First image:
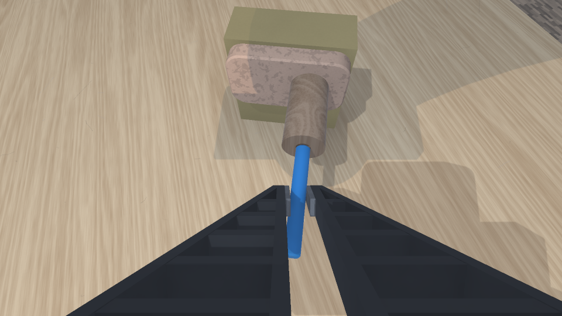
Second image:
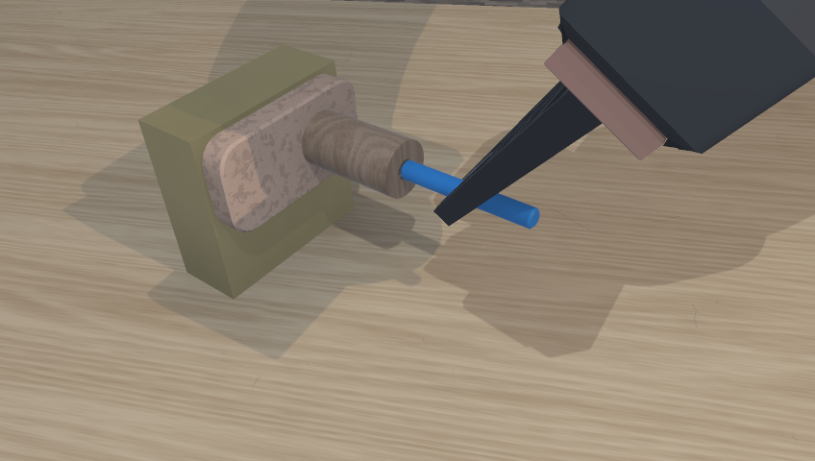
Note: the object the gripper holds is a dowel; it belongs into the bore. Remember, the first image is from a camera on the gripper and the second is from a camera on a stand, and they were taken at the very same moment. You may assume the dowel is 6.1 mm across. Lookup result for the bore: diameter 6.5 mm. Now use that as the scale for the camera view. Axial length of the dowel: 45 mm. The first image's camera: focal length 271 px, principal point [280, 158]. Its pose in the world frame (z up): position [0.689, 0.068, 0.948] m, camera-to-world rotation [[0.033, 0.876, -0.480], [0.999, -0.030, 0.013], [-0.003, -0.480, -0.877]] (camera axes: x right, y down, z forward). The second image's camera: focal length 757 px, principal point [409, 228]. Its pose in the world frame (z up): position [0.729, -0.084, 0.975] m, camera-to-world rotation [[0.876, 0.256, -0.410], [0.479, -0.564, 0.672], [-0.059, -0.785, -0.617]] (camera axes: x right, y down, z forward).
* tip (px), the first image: [303, 147]
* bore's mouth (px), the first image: [303, 147]
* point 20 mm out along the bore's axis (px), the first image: [298, 190]
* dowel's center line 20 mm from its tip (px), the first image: [298, 191]
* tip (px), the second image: [405, 169]
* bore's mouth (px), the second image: [405, 169]
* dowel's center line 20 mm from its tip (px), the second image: [459, 190]
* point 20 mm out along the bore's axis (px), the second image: [459, 190]
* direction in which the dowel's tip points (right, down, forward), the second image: [-0.79, -0.34, 0.51]
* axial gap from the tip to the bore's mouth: 0.2 mm
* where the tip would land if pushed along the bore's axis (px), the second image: [405, 168]
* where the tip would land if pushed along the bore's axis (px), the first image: [303, 147]
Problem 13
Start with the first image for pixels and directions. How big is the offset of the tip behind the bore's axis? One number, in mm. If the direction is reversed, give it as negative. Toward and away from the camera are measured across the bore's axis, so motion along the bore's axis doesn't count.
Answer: -0.2
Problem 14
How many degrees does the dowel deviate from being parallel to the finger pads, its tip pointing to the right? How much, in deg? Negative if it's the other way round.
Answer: 7
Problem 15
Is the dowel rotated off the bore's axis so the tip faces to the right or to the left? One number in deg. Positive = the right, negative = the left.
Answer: 0
